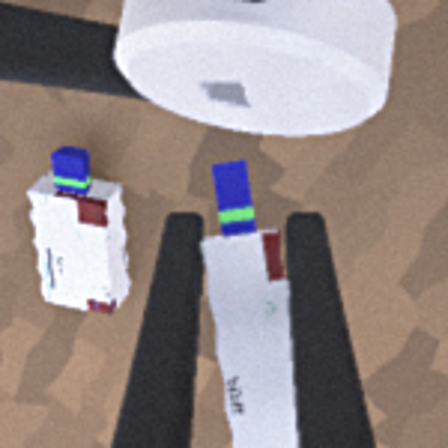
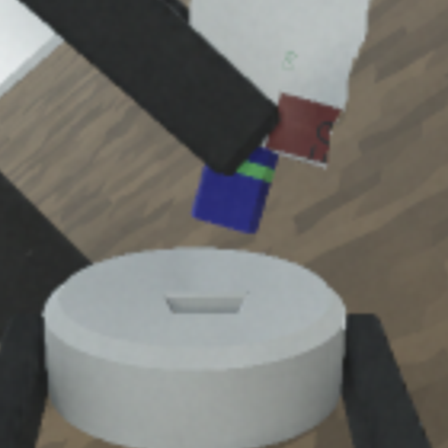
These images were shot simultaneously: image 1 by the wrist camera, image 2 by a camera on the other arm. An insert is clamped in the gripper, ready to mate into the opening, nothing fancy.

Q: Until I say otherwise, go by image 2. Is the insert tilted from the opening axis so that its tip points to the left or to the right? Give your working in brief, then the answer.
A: Tip at [221, 225]
30 mm back along its center line: [275, 34]
If it were straight, that would be at [223, 26]
The difference has a component of 53.9 px to the right
At about 6.76 px/mm, that's 53.9 / 6.76 = 8.0 mm
Its back end leans asin(8.0 / 30) = 15° that way, so its tip points to the left
Answer: Left

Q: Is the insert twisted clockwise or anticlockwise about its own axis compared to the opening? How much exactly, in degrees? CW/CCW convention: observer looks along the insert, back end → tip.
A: Clockwise, 8°

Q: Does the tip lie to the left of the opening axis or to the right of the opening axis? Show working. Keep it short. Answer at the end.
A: Tip at [221, 225], opening at [206, 303]
Gap along the axis ≈ 12.0 mm
Pushed straight in, it lands at [221, 297]
Its miss has a component of 14.7 px to the right
Scale that way ≈ 6.3 px/mm
Offset = 14.7 / 6.3 = 2.3 mm
Answer: Right

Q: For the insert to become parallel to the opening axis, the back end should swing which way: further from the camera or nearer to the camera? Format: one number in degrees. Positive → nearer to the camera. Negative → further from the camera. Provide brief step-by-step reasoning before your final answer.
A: If it were straight, the insert would be seen about 72° from end-on
It's seen about 88° from end-on
Its back end leans 88 - 72 = 16° further from the camera, so its tip points nearer to the camera
Answer: 16

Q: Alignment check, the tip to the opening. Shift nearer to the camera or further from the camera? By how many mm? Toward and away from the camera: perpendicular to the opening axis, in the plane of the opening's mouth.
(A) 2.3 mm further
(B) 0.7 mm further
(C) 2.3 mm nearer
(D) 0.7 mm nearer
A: C
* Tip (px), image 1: [228, 163]
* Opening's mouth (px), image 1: [224, 94]
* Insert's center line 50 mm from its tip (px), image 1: [270, 435]
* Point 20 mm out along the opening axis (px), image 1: [207, 200]
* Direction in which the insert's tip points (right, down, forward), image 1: [-0.15, -0.99, -0.04]
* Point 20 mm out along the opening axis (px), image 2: [206, 179]
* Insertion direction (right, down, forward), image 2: [0.00, 0.92, 0.40]
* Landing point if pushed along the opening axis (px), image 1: [238, 100]
